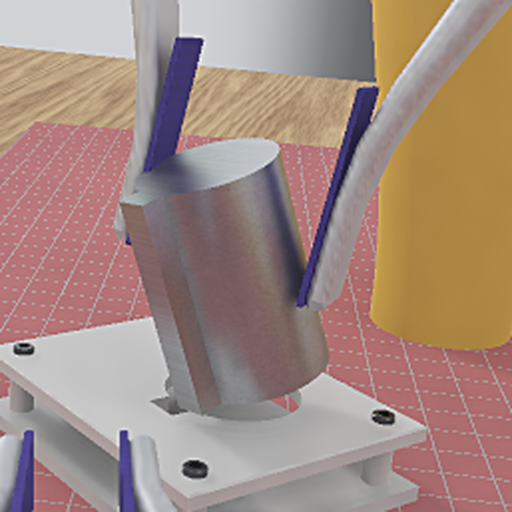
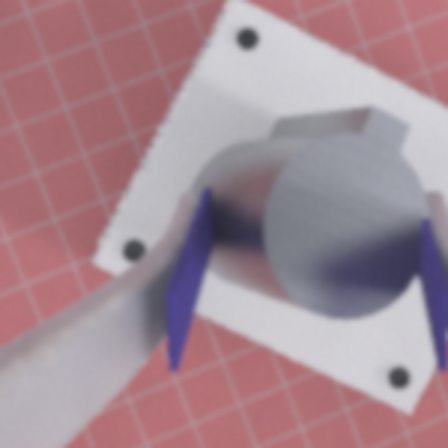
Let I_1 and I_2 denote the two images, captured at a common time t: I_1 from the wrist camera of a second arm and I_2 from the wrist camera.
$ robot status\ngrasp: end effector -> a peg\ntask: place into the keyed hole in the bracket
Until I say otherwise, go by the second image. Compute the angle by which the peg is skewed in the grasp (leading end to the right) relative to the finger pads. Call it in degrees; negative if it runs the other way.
-23
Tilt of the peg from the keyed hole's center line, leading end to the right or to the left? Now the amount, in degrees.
18 deg left
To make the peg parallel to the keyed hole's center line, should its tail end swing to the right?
no
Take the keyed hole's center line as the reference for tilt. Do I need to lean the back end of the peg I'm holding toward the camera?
No.
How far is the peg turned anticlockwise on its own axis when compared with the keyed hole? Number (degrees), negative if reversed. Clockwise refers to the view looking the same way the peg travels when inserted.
+1
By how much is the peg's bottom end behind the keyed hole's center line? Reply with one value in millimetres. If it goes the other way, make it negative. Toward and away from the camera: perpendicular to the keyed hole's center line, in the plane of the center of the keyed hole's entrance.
-5.0
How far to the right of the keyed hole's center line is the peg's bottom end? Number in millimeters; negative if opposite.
-4.7
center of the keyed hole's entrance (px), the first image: (233, 390)
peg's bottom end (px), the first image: (259, 367)
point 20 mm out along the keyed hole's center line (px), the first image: (243, 289)
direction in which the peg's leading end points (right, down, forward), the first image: [0.27, 0.91, 0.30]
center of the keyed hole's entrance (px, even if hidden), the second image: (286, 220)
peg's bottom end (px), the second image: (256, 213)
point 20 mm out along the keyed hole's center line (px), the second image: (297, 253)
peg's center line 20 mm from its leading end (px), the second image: (298, 218)
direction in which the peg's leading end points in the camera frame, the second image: [-0.39, 0.15, 0.91]
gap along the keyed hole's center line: 7.5 mm
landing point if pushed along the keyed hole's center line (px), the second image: (254, 202)
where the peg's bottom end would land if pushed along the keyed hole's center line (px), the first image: (255, 405)
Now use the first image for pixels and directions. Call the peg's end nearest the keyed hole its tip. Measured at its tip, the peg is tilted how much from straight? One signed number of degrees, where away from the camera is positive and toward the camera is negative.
+6°
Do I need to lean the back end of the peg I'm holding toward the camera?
No.
